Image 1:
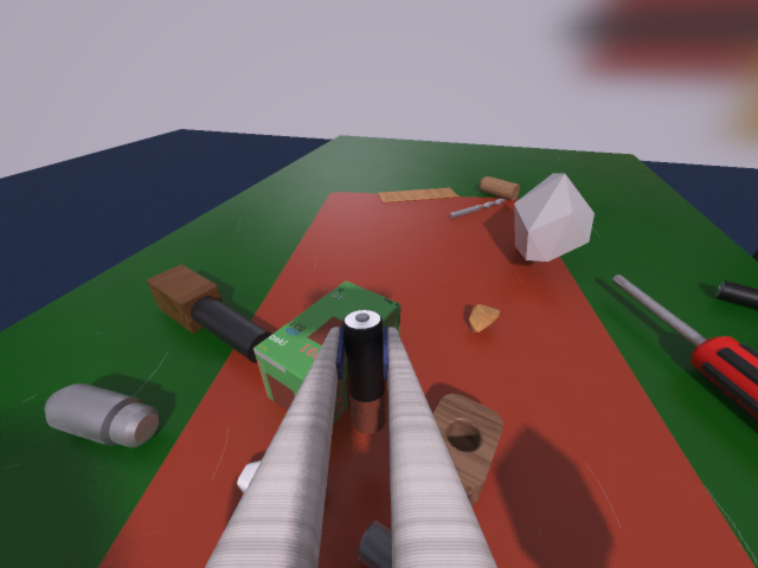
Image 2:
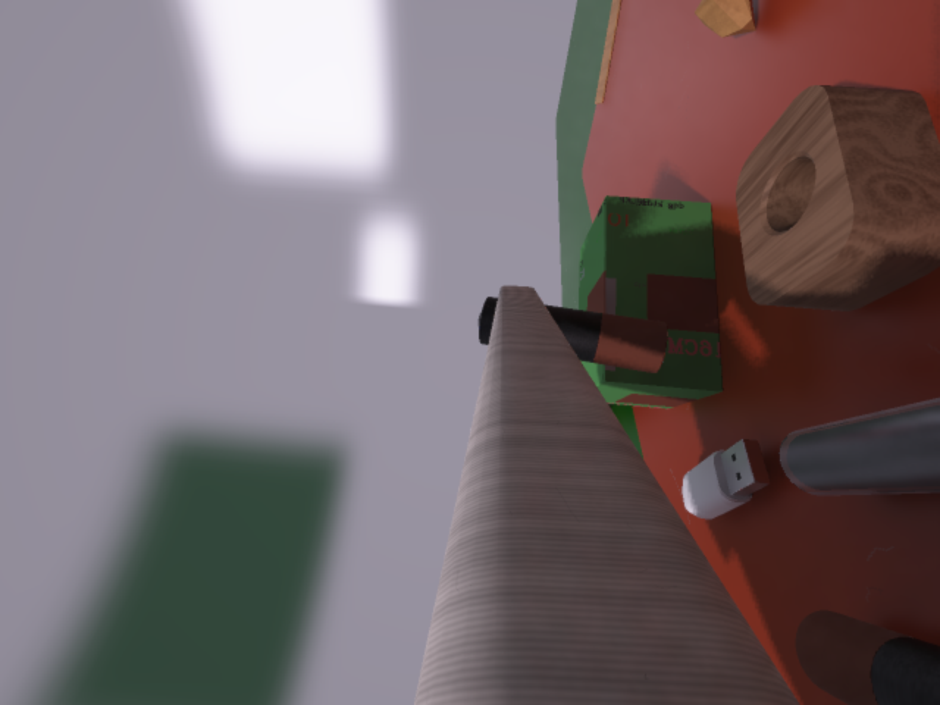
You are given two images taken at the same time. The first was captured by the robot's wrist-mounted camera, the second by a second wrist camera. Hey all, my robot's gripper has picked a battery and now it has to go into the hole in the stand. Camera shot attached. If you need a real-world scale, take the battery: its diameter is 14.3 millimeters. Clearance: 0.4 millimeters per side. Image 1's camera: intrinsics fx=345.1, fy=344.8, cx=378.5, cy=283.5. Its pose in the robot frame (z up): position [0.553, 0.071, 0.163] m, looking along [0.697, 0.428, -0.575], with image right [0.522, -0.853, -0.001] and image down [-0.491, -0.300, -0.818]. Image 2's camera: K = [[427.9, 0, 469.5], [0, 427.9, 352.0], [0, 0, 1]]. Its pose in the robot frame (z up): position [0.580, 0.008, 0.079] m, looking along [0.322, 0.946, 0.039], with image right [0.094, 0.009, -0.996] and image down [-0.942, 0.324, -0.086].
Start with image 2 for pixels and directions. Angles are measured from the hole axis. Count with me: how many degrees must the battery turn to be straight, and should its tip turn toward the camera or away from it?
10 degrees, away from the camera.

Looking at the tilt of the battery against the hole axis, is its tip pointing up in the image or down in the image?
down

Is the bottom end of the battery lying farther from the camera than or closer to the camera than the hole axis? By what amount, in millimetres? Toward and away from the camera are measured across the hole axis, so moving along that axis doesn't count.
farther, 18 mm

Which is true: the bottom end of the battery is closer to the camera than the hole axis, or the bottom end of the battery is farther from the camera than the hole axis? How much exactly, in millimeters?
farther, 18 mm
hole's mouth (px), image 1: [463, 434]
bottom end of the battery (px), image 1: [369, 420]
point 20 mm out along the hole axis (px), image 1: [470, 407]
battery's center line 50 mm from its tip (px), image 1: [362, 319]
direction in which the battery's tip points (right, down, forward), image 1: [0.04, 0.91, 0.42]
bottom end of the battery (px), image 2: [660, 348]
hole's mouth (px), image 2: [785, 194]
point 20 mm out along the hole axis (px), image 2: [690, 188]
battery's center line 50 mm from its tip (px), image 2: [483, 320]
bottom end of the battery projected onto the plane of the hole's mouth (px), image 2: [709, 352]
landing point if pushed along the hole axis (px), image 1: [369, 438]
